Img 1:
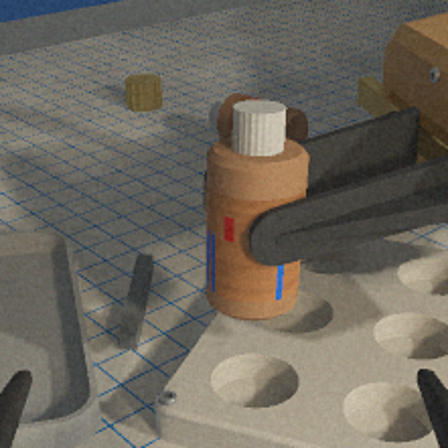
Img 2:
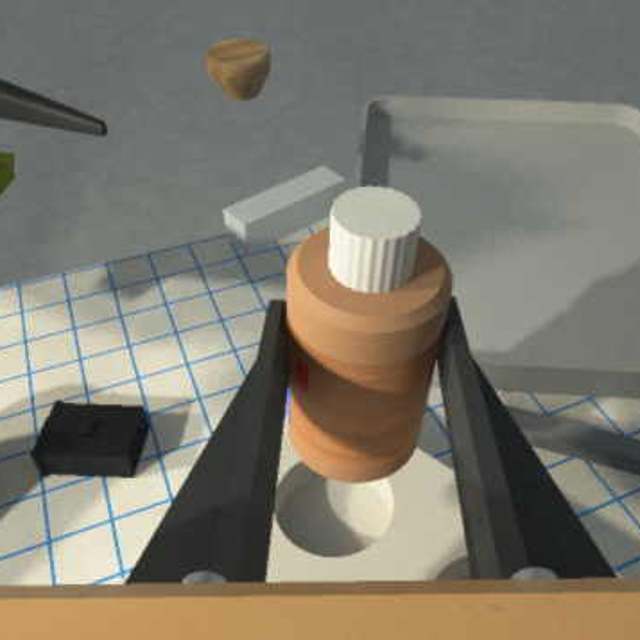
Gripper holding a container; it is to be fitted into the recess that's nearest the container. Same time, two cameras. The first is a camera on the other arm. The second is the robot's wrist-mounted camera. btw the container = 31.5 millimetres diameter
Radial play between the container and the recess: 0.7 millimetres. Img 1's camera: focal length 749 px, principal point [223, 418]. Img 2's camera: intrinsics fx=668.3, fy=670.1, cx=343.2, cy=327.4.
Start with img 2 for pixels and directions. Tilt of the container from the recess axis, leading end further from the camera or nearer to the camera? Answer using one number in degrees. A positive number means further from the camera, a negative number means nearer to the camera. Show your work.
If it were straight, the container would be seen about 38° from end-on
It's seen about 36° from end-on
Its tail end leans 38 - 36 = 2° nearer to the camera, so its leading end points further from the camera
Answer: 2
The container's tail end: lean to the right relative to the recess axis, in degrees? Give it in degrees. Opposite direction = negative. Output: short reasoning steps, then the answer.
Leading end at [353, 430]
50 mm back along its center line: [369, 274]
If it were straight, that would be at [355, 269]
The difference has a component of 13.6 px to the right
At about 5.25 px/mm, that's 13.6 / 5.25 = 2.6 mm
Its tail end leans asin(2.6 / 50) = 3° that way, so its leading end points to the left
Answer: 3
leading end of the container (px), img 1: [251, 301]
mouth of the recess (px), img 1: [254, 379]
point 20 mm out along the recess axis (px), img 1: [256, 334]
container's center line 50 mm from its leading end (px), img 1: [257, 156]
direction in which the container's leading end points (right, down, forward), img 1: [-0.01, 0.80, 0.60]
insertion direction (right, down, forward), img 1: [0.00, 0.76, 0.65]
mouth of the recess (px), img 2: [333, 501]
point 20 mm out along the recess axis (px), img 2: [332, 458]
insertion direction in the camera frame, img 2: [0.00, 0.72, 0.69]
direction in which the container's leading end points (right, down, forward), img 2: [-0.05, 0.70, 0.71]
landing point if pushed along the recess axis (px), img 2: [352, 499]
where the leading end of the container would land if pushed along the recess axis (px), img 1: [249, 371]
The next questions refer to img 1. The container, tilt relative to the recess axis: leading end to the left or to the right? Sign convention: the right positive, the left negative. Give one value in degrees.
-1
